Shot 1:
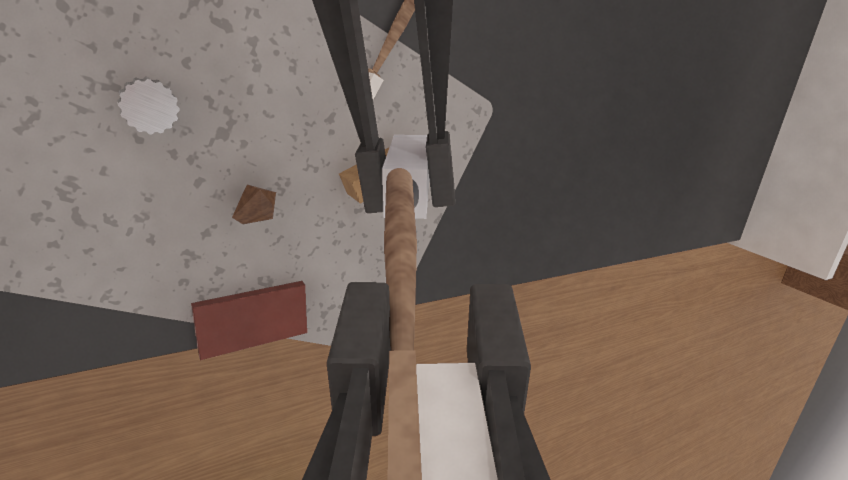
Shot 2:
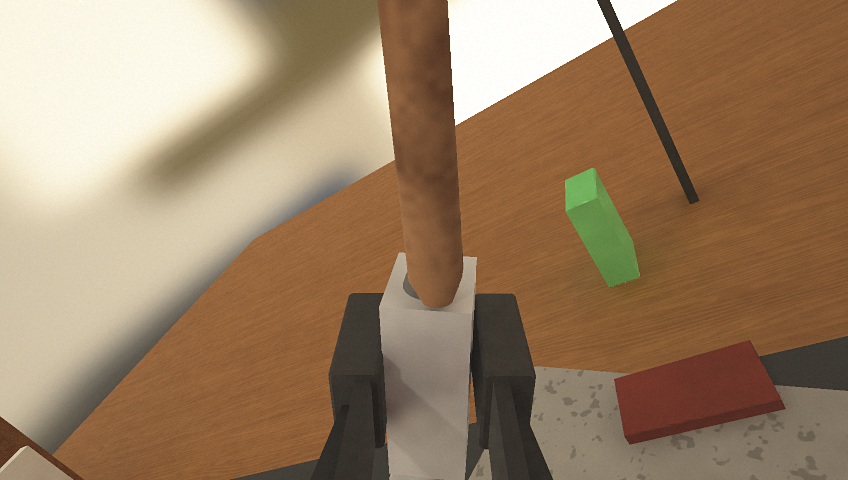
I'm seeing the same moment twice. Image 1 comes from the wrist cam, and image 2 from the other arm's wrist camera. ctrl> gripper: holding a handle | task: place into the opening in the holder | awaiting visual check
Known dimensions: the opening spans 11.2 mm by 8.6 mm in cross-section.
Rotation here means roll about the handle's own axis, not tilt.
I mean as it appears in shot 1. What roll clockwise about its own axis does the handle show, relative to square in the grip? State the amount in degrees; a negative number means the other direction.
0.5

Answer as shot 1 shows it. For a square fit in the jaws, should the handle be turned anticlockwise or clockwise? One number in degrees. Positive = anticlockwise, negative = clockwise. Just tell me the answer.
0.5
